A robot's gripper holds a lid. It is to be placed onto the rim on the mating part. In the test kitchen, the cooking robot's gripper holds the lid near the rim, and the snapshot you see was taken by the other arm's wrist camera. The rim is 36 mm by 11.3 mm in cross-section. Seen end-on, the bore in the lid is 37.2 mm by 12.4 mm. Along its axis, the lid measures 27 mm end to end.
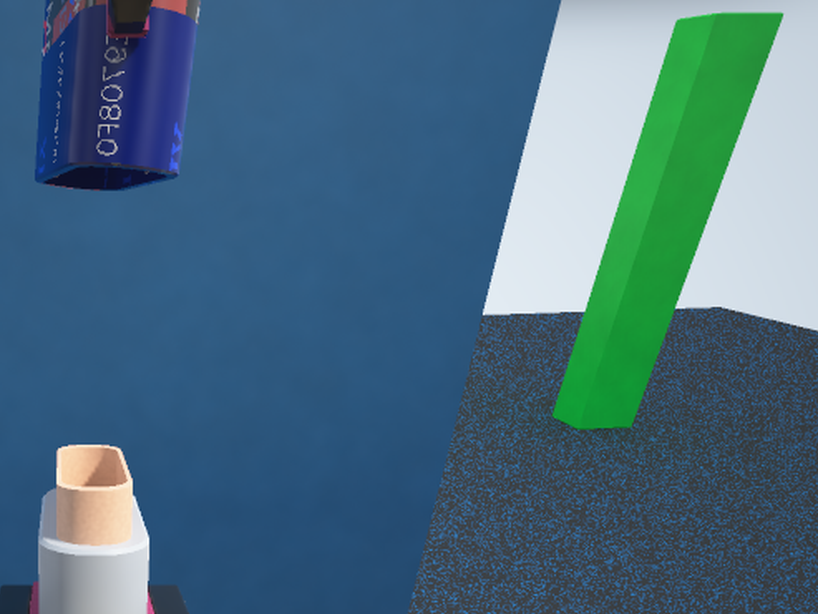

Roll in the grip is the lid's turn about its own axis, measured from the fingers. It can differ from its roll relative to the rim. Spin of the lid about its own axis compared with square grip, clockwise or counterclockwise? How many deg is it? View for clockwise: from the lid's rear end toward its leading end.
Counterclockwise, 12°
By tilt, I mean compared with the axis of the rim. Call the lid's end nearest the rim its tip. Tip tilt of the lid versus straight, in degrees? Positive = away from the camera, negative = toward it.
+2°
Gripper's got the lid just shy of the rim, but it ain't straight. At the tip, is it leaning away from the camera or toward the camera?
Away
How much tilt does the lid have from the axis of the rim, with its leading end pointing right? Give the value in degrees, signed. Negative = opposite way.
-5
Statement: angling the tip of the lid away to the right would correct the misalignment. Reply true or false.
true
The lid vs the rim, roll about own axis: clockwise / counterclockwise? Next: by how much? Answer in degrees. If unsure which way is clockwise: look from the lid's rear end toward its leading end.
Counterclockwise, 11°
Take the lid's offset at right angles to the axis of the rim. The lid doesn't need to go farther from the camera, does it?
No, it doesn't.
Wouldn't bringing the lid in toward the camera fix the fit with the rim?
Yes
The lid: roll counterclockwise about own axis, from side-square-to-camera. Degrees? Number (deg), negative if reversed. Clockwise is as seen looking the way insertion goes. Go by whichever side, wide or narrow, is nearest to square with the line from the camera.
13
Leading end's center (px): (99, 179)
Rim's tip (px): (91, 464)
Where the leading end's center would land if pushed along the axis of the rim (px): (95, 459)
